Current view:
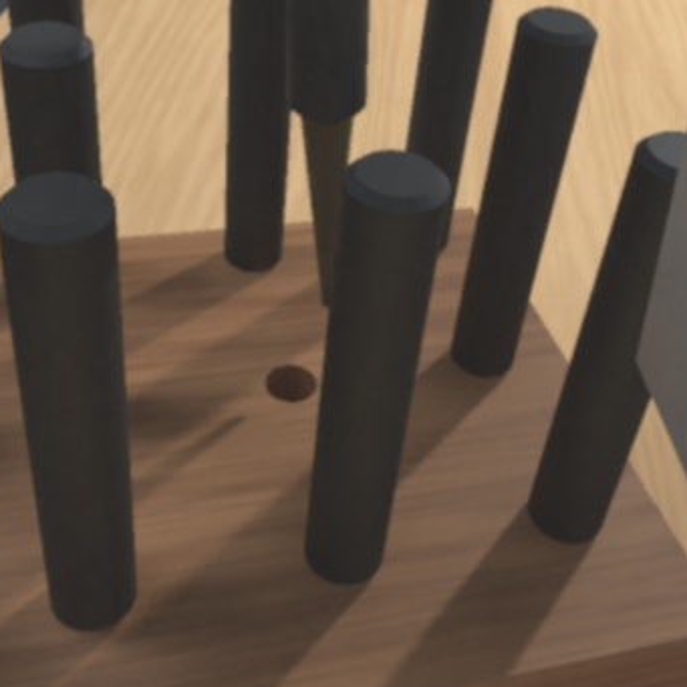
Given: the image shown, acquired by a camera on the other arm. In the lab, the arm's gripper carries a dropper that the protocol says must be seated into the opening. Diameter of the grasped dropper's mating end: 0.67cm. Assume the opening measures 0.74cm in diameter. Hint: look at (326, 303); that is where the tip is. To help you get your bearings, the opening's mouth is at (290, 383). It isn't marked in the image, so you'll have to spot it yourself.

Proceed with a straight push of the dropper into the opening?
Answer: No. Swing the dropper's top 4 degrees to the right, pivoting on its tip. Move the dropper 3.9 mm to the left and 5.3 mm toward the viewer. Then push it straight in.
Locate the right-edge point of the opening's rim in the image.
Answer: (317, 385)
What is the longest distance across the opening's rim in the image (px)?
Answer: 52
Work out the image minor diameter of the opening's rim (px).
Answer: 37
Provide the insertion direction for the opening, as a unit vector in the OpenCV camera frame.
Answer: [-0.08, 0.81, 0.59]
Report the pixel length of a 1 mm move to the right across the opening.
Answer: 7.1
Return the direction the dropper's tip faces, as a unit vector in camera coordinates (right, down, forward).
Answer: [-0.01, 0.80, 0.60]
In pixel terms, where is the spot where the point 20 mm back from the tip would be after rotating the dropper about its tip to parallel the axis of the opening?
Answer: (338, 184)
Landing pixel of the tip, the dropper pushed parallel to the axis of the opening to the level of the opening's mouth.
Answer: (320, 359)
